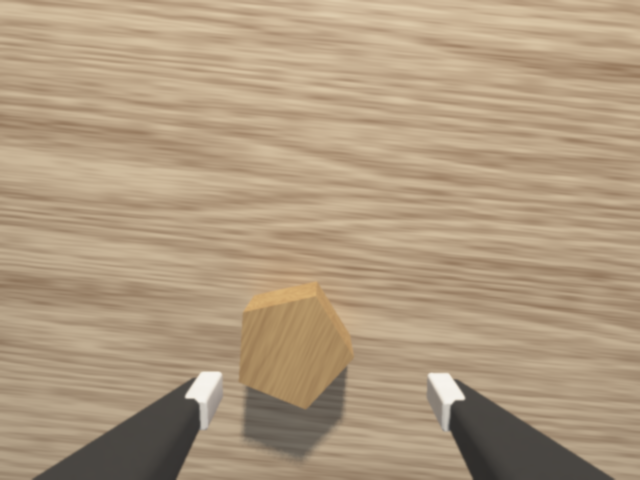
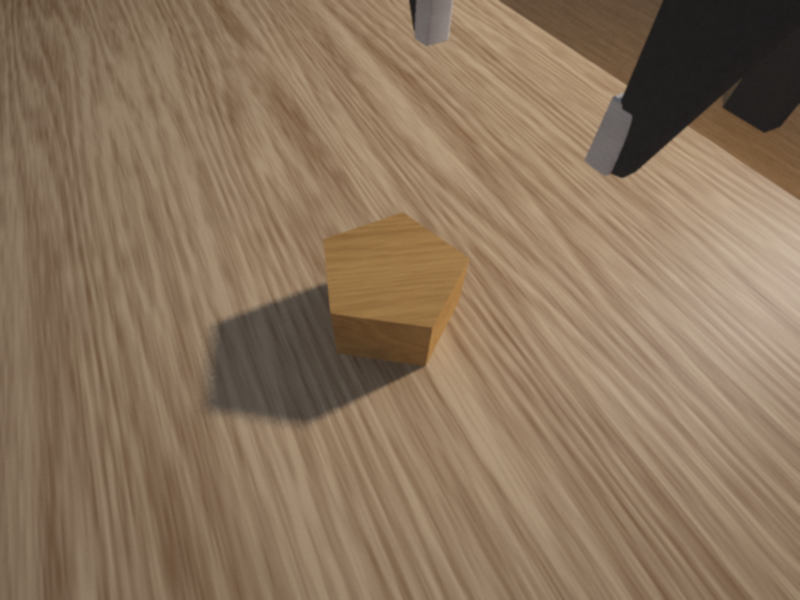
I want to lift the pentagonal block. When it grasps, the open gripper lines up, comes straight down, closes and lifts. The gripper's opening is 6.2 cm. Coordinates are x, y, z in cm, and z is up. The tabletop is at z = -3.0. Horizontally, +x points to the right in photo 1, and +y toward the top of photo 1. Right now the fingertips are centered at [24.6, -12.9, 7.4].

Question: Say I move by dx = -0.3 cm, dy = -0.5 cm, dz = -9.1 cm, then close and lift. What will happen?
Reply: A finger hits the pentagonal block on the way in.

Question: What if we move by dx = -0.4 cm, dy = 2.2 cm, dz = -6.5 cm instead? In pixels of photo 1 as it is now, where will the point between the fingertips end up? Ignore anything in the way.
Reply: [316, 268]

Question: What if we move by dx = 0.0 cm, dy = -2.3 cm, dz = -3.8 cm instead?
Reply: [323, 388]
